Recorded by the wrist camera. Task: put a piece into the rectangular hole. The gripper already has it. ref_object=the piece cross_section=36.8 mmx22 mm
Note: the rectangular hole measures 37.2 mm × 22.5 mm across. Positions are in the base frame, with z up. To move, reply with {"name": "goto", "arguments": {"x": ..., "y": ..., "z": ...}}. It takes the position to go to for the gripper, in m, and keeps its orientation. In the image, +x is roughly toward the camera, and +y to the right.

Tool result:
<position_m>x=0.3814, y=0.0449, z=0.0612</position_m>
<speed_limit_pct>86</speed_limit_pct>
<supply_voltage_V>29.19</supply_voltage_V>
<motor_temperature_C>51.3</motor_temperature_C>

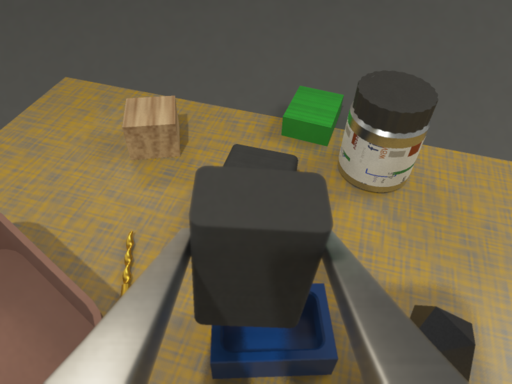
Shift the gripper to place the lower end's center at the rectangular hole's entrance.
{"name": "goto", "arguments": {"x": 0.3825, "y": 0.0546, "z": 0.0492}}
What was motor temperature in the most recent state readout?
51.3 C
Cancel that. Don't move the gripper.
{"name": "goto", "arguments": {"x": 0.3814, "y": 0.0449, "z": 0.0612}}
